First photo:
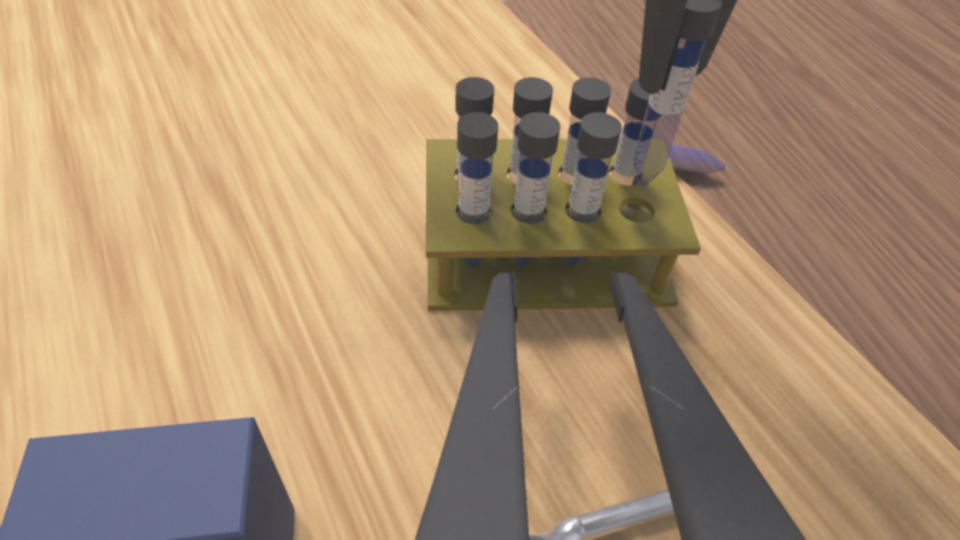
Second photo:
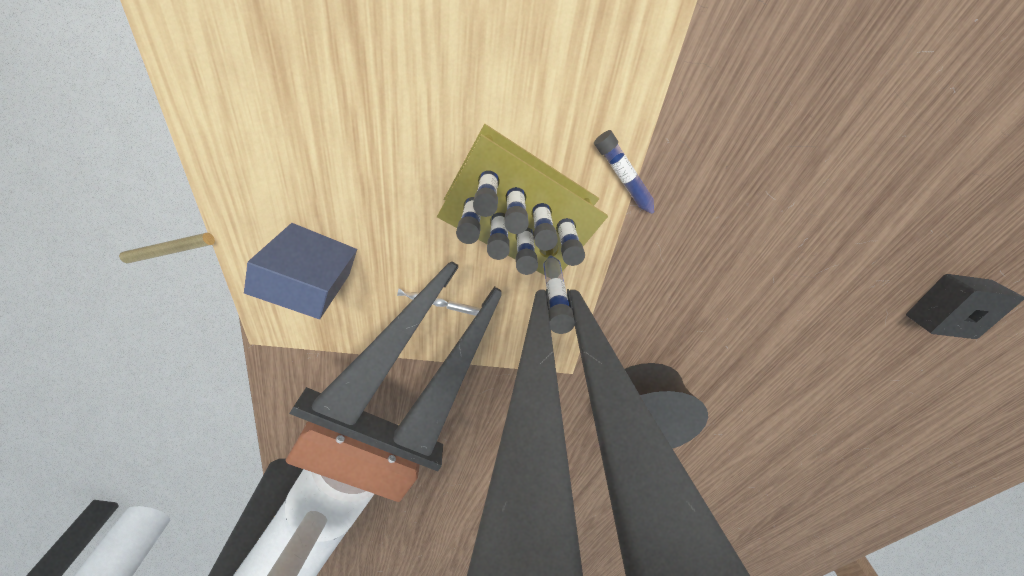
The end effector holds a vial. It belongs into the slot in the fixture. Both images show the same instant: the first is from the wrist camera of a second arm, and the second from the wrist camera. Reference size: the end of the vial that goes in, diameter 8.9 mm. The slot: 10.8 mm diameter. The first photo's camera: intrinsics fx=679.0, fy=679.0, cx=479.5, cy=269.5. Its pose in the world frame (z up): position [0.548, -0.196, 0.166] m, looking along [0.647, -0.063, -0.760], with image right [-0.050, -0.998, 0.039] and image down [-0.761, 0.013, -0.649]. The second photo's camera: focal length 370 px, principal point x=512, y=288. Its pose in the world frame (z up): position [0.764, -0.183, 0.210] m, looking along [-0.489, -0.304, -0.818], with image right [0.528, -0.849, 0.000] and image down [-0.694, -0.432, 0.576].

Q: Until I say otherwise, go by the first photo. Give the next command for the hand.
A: It's lined up and straight, so push it straight in.
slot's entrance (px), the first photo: x=636, y=209
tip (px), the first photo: x=642, y=184
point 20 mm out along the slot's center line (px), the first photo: x=652, y=157
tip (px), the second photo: x=550, y=257
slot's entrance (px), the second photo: x=548, y=249
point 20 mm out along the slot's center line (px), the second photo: x=552, y=268
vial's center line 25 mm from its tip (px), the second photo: x=555, y=283
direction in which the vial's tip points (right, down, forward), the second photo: [0.00, -0.58, 0.82]
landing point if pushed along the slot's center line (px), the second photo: x=549, y=248
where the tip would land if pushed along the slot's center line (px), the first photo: x=635, y=208
